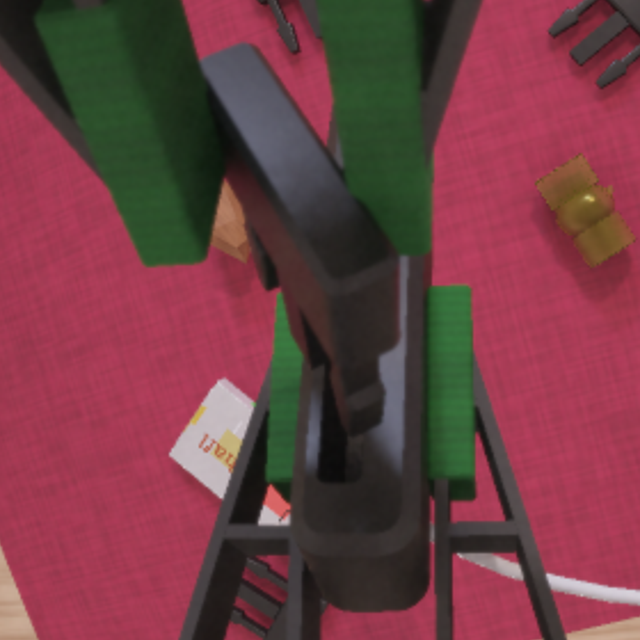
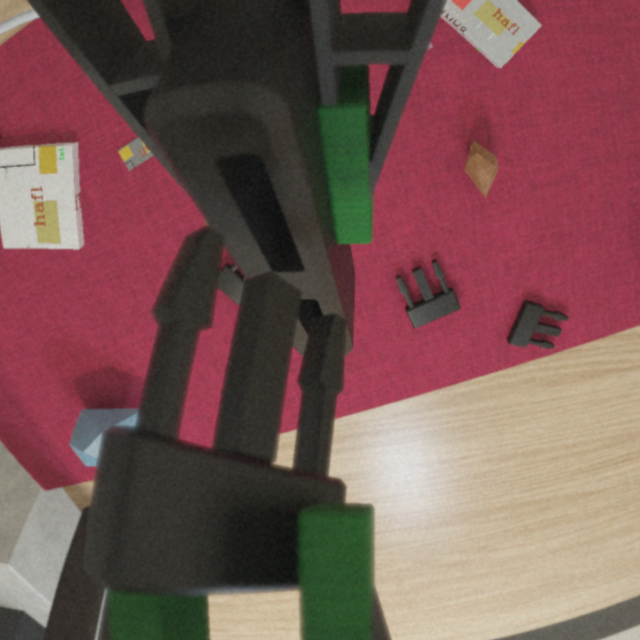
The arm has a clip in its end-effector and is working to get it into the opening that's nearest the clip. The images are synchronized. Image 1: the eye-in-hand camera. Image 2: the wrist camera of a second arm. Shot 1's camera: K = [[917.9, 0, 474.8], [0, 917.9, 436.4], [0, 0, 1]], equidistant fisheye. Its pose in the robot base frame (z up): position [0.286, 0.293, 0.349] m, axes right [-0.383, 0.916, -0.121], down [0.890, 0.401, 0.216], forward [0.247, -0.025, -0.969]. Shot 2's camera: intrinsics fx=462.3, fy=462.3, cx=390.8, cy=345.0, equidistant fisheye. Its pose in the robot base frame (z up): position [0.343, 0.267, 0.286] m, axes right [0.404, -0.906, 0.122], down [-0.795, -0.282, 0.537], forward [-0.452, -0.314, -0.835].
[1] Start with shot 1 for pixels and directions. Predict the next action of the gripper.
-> Tilt the clip's back end 3° left and 6° away from the camera, pivoting on its leading end. Turn it 30° clockwise, as seen from its back end. Move the clip 3 mm right. Then slide it straight in.
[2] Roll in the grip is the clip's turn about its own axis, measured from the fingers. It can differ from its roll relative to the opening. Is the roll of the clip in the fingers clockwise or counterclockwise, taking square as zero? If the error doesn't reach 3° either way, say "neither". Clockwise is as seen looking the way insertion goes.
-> counterclockwise
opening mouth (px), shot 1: x=345, y=378
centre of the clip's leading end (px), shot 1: x=317, y=345
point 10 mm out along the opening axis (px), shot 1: x=335, y=340
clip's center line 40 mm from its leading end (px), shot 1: x=285, y=156
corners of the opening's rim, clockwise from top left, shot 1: x=331, y=288, x=371, y=286, x=361, y=482, x=316, y=483
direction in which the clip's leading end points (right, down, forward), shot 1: [-0.06, 0.40, 0.91]
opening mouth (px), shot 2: x=267, y=225
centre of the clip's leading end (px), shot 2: x=274, y=283
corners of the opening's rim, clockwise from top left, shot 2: x=211, y=157, x=260, y=152, x=306, y=271, x=272, y=272
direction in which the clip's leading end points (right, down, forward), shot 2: [0.08, -0.93, 0.36]
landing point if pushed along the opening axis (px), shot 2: x=281, y=221
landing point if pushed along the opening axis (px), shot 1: x=328, y=384
